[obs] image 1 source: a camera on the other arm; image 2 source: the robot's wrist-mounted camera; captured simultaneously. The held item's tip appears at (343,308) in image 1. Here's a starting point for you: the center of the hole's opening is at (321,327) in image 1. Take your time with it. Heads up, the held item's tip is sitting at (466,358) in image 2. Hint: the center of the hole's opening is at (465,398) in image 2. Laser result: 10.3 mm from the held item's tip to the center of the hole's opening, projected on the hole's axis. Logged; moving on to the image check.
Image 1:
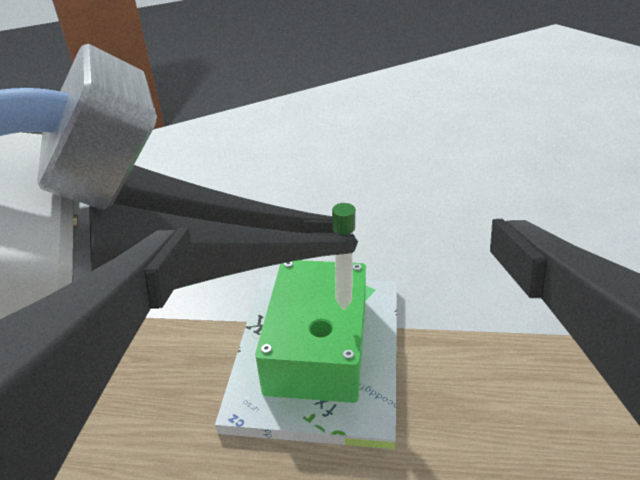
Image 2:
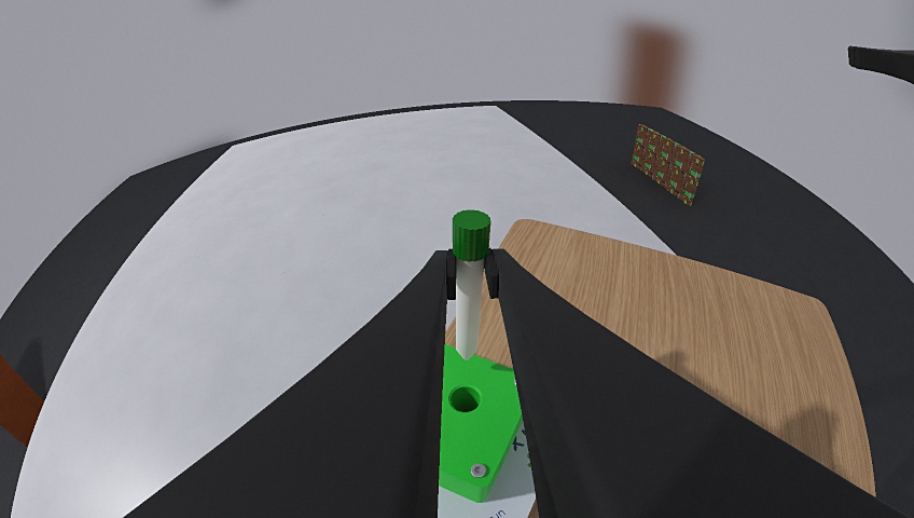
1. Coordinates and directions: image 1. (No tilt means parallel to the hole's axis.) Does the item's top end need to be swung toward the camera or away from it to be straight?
The top end needs to be swung away from the camera.
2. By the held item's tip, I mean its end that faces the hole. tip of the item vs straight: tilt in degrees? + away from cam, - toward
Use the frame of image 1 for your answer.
+2°
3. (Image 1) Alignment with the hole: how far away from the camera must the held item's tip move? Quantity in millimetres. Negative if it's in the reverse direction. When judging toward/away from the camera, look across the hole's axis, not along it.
-3.8
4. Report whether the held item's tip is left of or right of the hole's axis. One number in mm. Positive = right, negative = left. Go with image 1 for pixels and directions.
12.4
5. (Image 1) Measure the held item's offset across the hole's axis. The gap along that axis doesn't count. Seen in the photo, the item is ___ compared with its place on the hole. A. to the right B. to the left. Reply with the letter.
A
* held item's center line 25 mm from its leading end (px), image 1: (343,273)
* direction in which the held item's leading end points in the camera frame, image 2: [-0.01, 0.79, 0.62]
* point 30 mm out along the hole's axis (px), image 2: (464,355)
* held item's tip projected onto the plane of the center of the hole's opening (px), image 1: (344,322)
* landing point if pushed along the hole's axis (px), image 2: (466,371)
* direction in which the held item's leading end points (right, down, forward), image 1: [0.03, 0.78, 0.63]
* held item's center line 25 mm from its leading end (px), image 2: (467,316)
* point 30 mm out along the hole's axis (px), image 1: (318,286)
